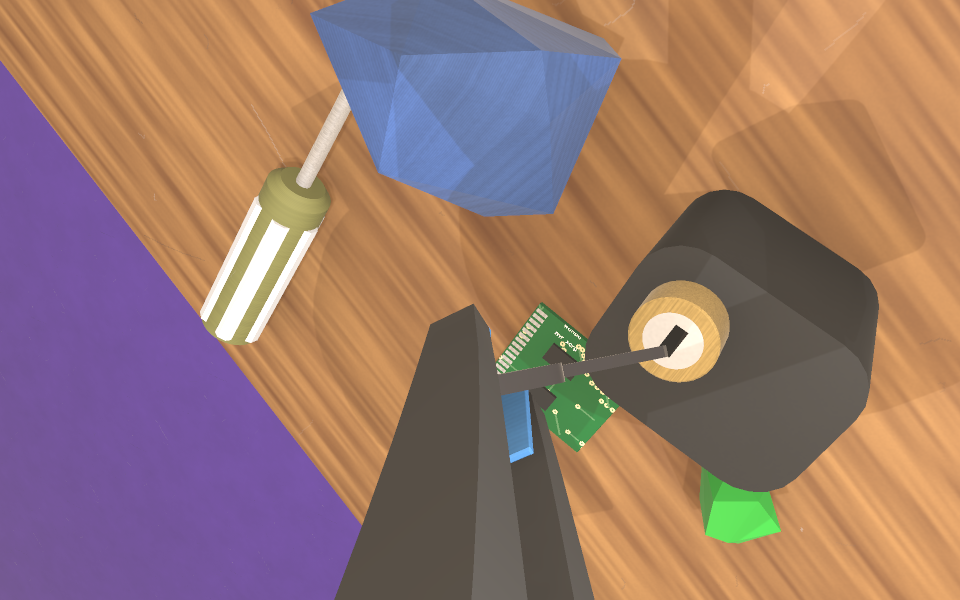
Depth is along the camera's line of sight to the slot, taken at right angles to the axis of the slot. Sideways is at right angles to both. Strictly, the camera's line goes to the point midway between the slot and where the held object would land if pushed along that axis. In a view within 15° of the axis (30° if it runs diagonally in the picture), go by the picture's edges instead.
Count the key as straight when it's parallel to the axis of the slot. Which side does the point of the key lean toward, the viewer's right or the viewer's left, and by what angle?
The viewer's right, 31°

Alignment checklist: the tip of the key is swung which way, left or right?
right

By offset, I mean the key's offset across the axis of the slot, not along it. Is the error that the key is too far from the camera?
Yes

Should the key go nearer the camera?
Yes

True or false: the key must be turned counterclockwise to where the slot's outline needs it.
True

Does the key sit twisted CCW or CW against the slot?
It sits twisted 34° CW.
